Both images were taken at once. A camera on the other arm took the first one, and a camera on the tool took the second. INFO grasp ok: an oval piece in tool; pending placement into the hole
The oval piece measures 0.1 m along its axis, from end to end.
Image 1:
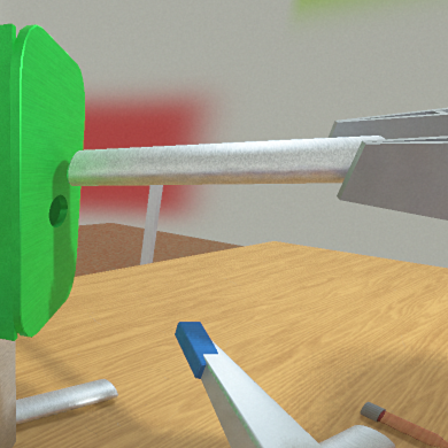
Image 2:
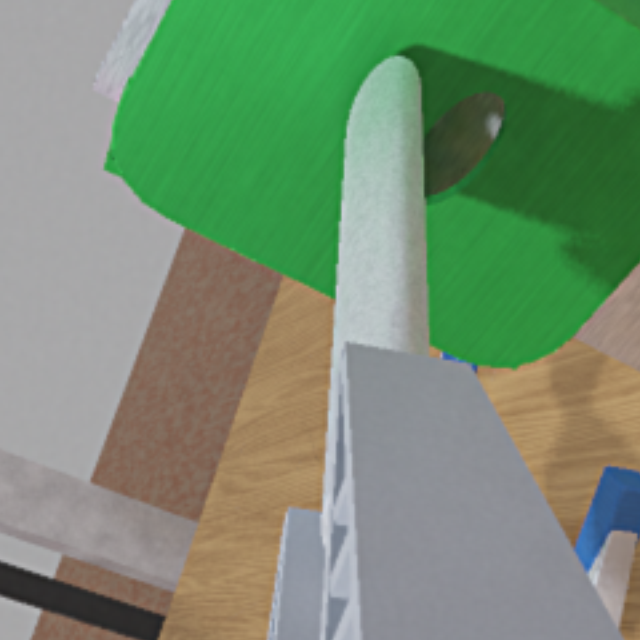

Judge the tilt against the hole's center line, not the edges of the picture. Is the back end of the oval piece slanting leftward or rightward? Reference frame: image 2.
It slants leftward.
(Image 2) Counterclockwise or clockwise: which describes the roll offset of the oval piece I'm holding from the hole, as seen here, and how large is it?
Counterclockwise, 16.3°.
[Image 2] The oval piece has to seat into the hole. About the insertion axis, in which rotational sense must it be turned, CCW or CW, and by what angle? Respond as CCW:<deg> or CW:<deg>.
CW:16.3
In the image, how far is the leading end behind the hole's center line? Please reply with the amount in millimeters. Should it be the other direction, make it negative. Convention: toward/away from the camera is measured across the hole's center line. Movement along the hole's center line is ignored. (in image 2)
-12
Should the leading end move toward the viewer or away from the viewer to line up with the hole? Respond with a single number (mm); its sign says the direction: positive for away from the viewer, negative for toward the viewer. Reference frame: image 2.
12
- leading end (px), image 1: (75, 168)
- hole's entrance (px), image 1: (58, 211)
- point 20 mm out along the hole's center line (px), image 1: (103, 213)
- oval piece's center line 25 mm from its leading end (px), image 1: (136, 166)
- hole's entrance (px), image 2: (456, 150)
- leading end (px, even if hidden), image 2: (383, 118)
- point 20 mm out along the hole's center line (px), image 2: (465, 203)
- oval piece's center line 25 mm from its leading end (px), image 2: (381, 189)
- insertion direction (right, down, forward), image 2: [-0.07, -0.67, 0.74]
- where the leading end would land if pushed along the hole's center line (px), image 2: (381, 102)
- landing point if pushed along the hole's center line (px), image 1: (61, 167)
